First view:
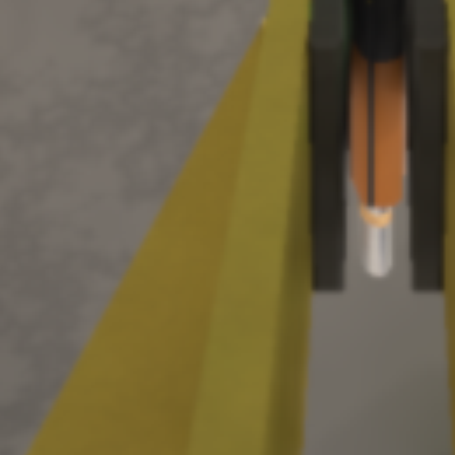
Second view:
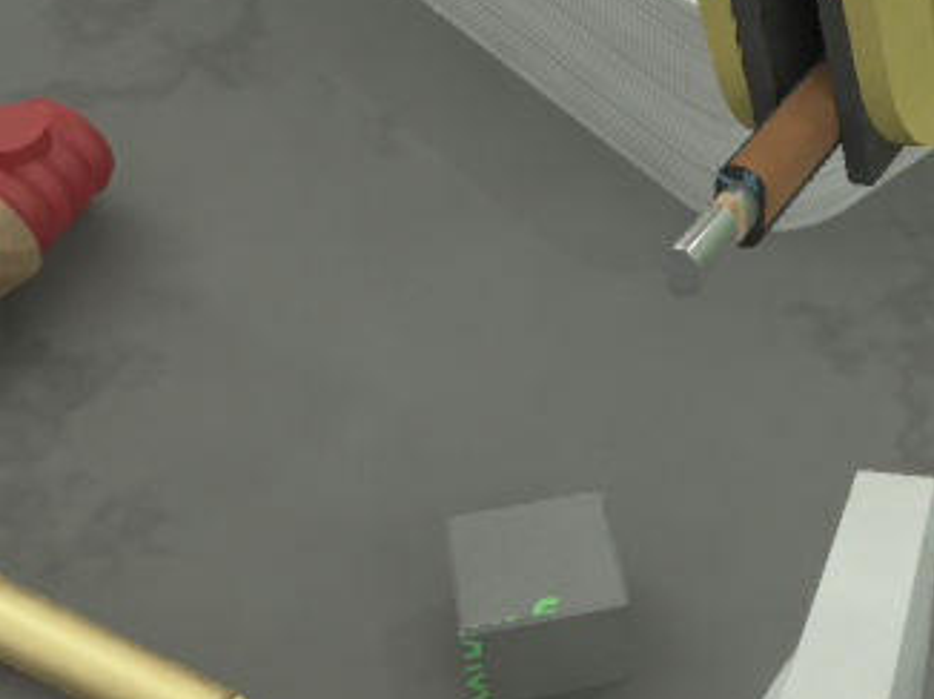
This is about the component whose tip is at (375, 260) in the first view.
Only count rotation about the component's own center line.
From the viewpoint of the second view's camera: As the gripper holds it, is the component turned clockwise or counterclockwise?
clockwise

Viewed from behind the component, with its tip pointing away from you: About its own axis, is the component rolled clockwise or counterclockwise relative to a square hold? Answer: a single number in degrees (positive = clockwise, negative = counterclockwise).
-17
